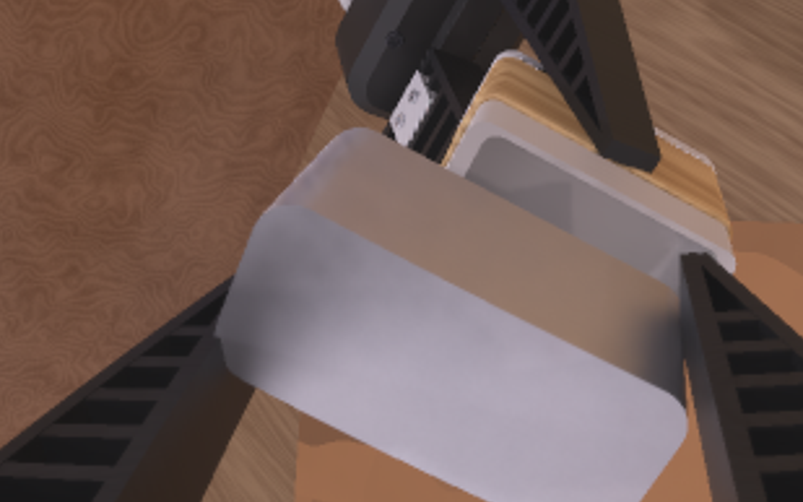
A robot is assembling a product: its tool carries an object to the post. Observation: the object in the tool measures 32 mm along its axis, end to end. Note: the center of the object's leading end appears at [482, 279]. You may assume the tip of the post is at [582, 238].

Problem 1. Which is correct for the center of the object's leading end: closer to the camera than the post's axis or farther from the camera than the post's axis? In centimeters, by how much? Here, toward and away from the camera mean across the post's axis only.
Closer, 0.21 cm
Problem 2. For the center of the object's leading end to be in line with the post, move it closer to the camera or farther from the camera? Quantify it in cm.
Farther, 0.21 cm
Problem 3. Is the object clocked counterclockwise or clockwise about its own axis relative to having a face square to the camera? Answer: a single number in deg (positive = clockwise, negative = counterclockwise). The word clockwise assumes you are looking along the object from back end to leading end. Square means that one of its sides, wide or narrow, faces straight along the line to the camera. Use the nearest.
8.2
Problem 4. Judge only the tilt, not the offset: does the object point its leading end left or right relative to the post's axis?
Right
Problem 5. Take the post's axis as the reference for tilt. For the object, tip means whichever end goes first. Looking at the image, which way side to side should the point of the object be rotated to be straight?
Left
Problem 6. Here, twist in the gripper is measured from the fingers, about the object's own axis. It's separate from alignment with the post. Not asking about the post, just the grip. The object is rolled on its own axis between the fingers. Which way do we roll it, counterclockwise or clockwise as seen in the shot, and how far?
Counterclockwise, 30.4°
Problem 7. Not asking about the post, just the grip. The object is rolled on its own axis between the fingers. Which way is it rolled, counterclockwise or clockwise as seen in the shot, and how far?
Clockwise, 30.4°
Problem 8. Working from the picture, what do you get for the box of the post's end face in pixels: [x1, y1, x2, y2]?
[420, 114, 743, 351]
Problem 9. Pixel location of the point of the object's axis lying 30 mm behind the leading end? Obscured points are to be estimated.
[447, 377]
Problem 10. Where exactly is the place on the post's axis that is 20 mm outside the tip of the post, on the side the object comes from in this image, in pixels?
[580, 285]
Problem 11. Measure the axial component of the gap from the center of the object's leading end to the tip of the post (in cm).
2.80 cm
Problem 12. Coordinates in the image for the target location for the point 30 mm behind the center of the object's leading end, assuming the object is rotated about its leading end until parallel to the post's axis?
[457, 376]
